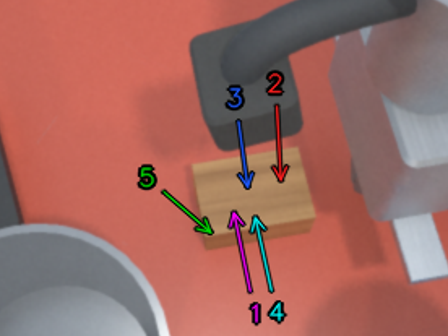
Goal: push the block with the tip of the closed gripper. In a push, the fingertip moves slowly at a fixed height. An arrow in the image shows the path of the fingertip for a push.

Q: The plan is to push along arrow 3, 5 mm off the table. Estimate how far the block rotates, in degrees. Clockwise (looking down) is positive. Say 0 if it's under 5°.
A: 0
